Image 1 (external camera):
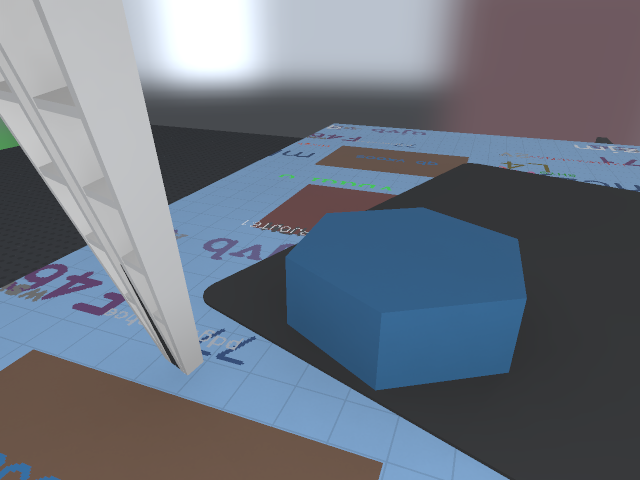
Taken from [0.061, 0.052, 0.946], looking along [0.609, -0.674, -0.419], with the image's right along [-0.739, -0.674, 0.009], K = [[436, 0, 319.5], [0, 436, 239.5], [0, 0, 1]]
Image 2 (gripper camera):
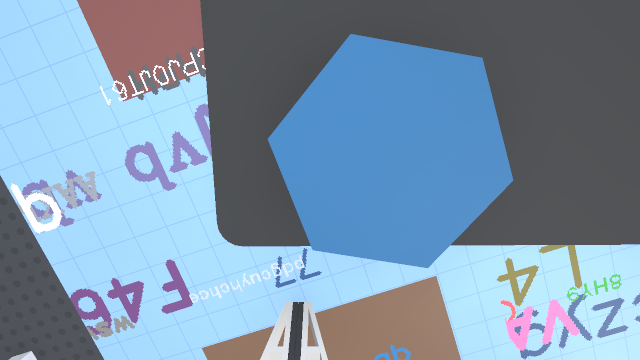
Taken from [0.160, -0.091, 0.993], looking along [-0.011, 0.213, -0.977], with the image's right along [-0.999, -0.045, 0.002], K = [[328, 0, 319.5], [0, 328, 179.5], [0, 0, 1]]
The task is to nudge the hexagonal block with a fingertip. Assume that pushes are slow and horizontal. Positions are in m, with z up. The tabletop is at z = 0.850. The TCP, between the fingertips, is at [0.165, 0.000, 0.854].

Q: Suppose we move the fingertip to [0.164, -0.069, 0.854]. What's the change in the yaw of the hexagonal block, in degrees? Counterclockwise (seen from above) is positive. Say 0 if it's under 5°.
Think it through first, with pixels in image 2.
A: The push goes from [298, 306] to [307, 161].
In image 2, it goes mostly up.
The center of mass is at [384, 154]. Projected to the push's height, it's at [380, 151].
The push's line passes left of the center of mass.
Pushing up, left of the center of mass, turns it clockwise.
Answer: -25

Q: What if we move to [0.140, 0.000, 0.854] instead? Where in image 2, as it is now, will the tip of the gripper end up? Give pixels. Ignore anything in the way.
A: [352, 308]

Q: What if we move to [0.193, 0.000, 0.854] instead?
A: [241, 303]
